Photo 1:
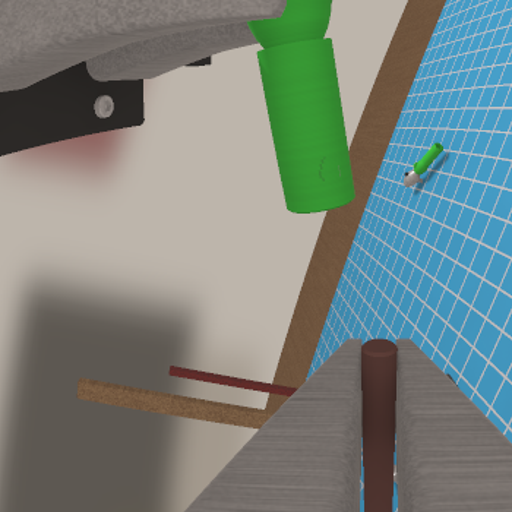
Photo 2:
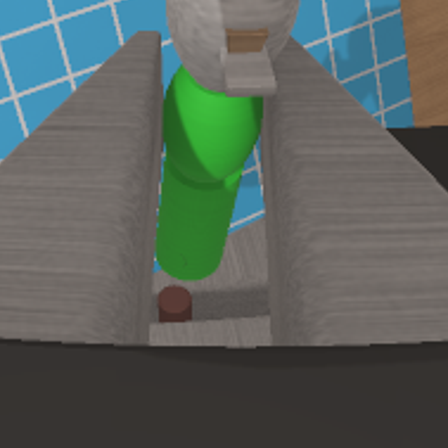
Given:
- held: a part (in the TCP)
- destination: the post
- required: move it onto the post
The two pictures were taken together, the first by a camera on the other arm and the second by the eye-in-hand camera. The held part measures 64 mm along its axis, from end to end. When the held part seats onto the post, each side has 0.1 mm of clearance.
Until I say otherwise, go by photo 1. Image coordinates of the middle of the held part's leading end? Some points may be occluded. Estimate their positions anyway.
(321, 202)
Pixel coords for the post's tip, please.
(379, 345)
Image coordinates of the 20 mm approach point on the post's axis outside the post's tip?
(379, 234)
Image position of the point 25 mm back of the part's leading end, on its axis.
(293, 42)
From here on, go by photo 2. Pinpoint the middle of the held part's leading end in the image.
(188, 252)
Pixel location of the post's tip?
(174, 297)
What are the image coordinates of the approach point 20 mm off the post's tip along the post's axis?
(171, 231)
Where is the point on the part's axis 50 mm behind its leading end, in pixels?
(229, 15)
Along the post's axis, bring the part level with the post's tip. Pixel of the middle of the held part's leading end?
(190, 335)
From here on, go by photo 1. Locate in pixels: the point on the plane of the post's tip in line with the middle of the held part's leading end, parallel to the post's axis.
(327, 349)
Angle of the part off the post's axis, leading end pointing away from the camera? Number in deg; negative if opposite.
4
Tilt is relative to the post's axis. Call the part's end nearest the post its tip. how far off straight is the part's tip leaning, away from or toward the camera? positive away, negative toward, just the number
+4°
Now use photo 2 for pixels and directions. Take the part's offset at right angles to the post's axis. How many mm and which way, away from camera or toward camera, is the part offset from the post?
9 mm toward the camera.
